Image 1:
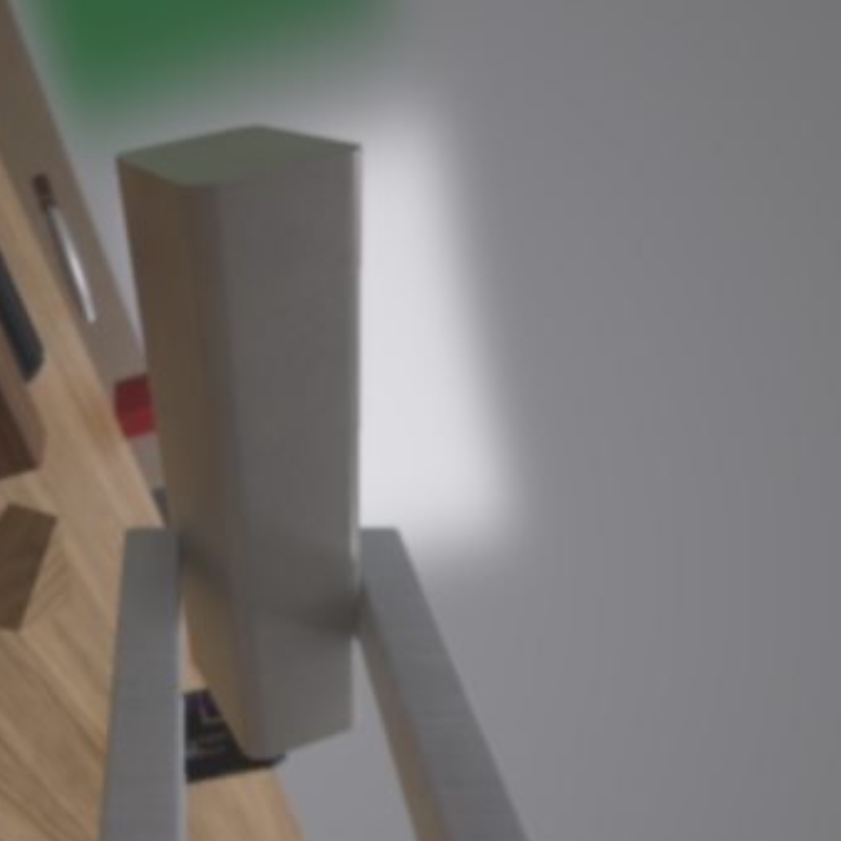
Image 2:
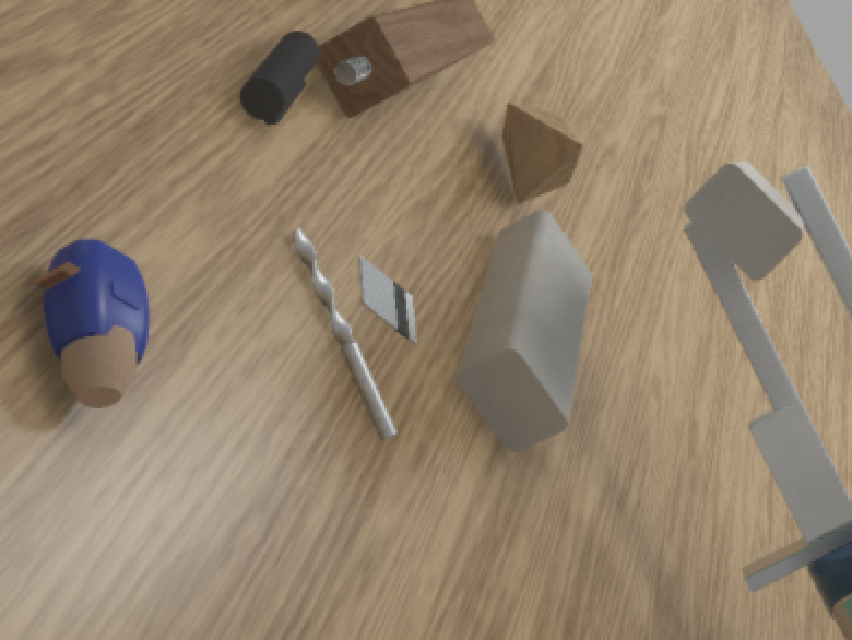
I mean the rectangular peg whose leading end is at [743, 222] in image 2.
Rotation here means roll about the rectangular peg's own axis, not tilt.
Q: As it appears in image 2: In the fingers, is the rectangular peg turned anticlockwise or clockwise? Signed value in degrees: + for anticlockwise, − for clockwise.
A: +18.9
